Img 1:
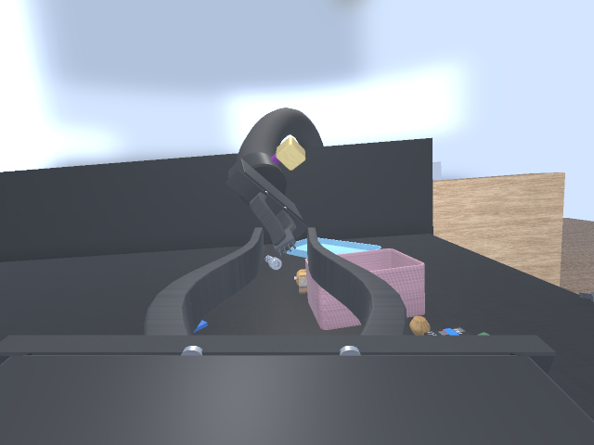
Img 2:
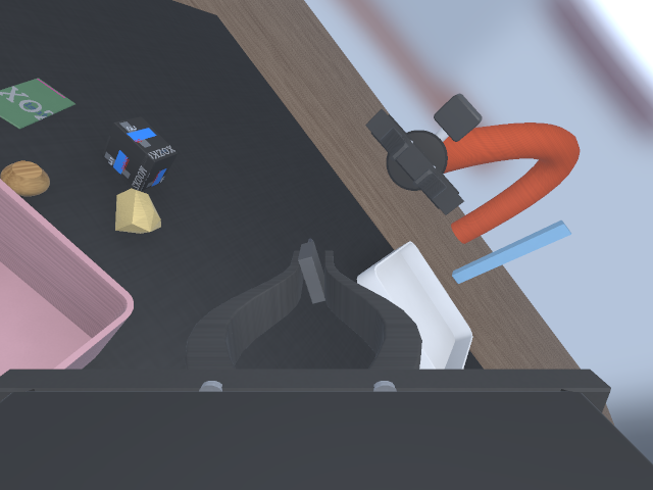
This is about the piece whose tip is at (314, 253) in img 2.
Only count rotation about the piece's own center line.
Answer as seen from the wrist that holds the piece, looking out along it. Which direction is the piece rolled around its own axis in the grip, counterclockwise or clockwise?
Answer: counterclockwise
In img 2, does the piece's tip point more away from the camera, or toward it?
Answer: away
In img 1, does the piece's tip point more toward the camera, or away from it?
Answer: toward
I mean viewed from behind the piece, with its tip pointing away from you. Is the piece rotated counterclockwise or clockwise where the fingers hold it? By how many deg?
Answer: counterclockwise, 16 degrees
